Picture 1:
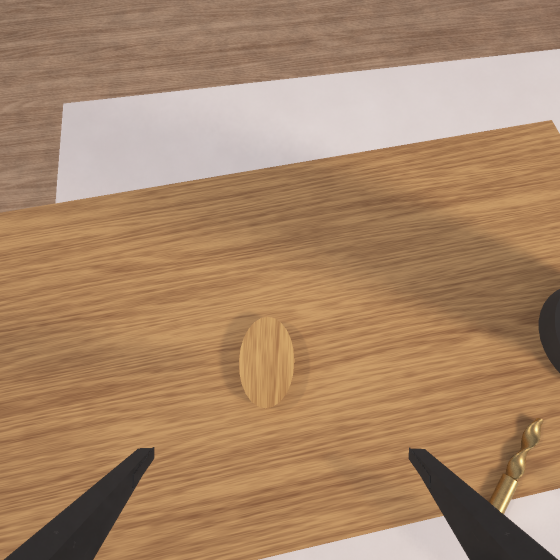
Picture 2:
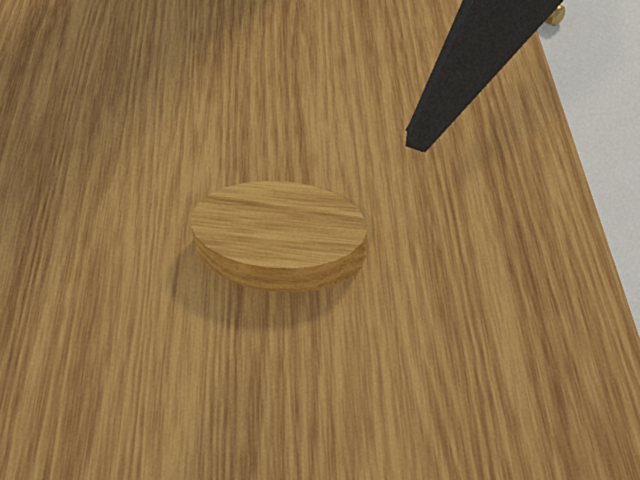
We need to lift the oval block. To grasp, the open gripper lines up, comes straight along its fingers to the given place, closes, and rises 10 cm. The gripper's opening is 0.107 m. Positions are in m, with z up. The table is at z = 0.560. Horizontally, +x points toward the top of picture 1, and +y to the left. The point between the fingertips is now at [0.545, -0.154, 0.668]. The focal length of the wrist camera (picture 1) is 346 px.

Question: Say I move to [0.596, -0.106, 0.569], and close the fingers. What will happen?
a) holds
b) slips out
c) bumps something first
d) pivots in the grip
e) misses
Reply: c
